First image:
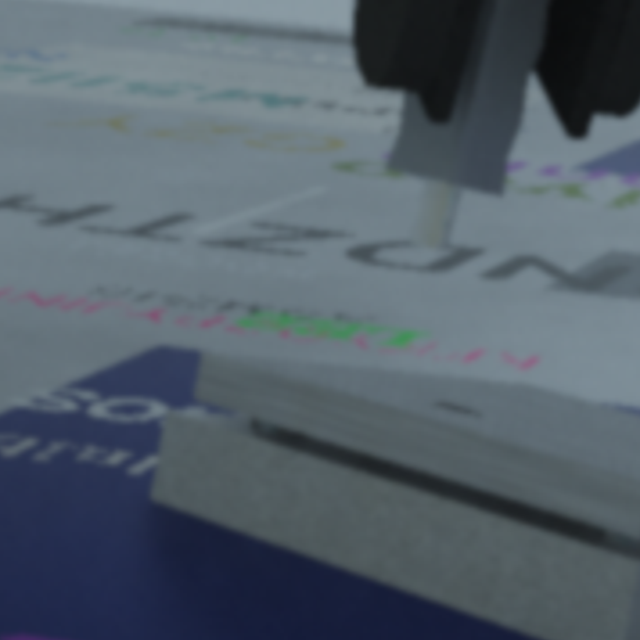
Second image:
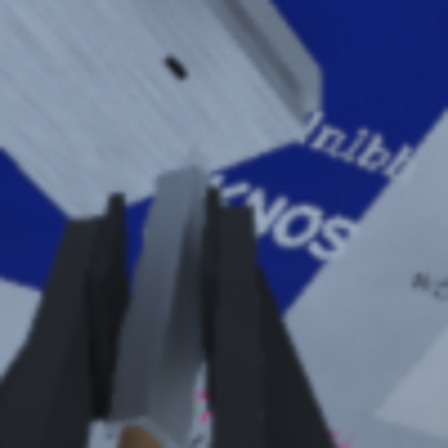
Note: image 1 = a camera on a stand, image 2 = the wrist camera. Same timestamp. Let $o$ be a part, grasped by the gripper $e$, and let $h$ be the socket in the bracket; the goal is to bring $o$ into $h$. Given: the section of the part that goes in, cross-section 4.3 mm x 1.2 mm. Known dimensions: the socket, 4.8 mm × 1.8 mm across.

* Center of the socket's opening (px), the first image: (457, 408)
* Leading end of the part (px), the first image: (427, 246)
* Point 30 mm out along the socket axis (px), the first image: (524, 58)
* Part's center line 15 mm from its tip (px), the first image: (471, 74)
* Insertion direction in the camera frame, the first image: [-0.19, 0.98, 0.08]
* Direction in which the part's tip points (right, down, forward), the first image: [-0.25, 0.97, 0.02]
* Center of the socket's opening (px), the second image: (176, 67)
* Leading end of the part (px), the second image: (199, 153)
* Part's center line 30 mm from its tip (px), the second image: (154, 386)
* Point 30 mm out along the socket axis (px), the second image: (148, 258)
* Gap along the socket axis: 12.9 mm
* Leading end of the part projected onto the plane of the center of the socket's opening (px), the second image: (207, 79)
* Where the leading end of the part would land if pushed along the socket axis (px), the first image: (398, 396)
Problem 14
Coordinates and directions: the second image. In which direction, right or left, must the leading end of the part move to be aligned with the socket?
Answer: Left
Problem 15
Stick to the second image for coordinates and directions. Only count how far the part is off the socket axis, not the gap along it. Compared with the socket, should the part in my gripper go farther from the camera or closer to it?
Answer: It should go closer to the camera.
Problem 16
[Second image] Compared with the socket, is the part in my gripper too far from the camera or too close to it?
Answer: It's too far from the camera.
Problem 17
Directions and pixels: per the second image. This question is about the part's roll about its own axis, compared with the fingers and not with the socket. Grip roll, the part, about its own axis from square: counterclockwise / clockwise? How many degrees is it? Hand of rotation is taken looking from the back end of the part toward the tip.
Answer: Hard to tell from this view: somewhere between 13 degrees clockwise and 36 degrees counterclockwise. I'd look again from closer, or from another side.
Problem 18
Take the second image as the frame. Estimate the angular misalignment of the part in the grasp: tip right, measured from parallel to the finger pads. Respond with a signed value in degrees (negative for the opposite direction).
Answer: +9
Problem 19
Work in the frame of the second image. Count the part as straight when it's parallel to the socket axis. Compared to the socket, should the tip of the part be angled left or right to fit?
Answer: Left.
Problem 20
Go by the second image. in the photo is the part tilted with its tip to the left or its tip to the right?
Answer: right
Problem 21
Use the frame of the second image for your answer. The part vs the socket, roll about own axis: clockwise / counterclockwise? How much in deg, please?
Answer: Unclear from this view: somewhere between 14 degrees clockwise and 35 degrees counterclockwise. A closer look or another angle would help.
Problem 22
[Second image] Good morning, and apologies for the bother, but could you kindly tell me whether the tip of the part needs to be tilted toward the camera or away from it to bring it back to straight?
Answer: Away
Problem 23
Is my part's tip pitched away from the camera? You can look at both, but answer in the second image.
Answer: No.
